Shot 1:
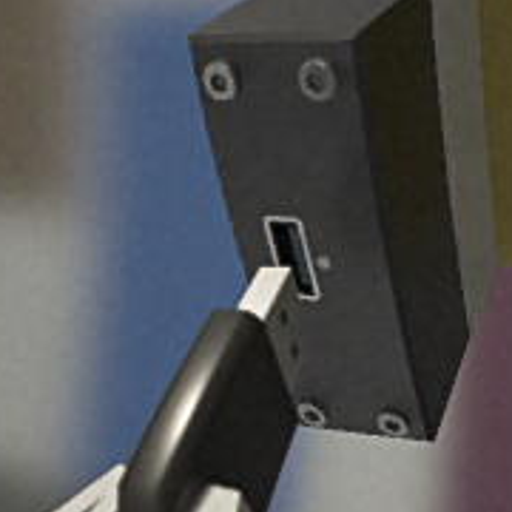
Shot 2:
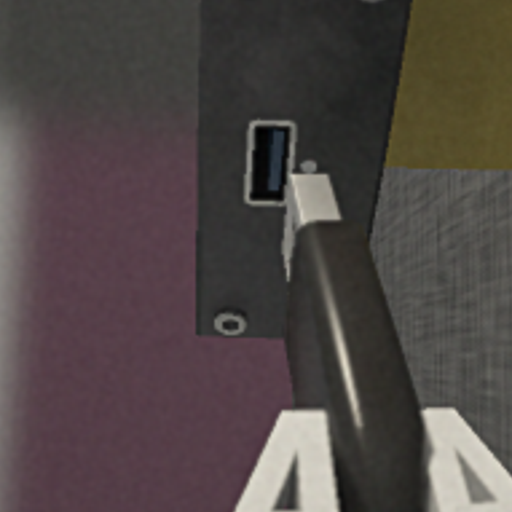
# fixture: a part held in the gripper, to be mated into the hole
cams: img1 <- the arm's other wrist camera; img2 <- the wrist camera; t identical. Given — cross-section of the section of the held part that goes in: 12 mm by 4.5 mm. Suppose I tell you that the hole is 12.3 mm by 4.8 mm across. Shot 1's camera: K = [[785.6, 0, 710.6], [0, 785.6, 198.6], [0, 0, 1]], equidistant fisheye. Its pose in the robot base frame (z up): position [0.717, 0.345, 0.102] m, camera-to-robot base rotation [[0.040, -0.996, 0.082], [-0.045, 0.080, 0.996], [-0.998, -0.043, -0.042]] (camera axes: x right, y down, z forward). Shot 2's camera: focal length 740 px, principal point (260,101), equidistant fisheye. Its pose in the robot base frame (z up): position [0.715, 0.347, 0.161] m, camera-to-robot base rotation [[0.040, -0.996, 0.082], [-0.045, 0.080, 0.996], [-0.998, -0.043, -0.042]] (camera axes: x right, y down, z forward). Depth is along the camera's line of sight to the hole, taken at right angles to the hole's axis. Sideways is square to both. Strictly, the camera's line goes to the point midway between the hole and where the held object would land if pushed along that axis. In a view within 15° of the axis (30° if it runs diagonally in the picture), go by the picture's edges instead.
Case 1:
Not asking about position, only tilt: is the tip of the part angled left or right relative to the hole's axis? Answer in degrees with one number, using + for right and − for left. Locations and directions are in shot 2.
-5
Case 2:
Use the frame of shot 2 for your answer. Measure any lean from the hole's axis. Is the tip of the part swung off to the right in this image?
No.
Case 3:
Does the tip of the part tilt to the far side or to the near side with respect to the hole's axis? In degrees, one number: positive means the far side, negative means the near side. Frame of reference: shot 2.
-1
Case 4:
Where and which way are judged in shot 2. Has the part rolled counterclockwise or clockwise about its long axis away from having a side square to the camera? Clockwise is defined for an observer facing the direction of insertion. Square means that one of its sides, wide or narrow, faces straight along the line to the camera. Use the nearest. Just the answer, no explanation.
Clockwise
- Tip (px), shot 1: (287,305)
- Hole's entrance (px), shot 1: (291,259)
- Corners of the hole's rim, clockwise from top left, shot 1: (267,220), (297,222), (316,296), (287,293)
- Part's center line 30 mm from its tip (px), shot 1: (203,488)
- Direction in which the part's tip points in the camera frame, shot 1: [-0.10, -0.51, 0.85]
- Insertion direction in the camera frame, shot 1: [-0.01, -0.50, 0.86]
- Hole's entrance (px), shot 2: (269,164)
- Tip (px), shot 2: (304,212)
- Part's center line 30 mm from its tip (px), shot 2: (352,416)
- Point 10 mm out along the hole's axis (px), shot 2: (272,211)
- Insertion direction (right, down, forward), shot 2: [-0.01, -0.50, 0.86]
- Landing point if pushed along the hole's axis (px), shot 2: (299,165)
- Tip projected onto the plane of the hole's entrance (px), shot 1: (316,260)
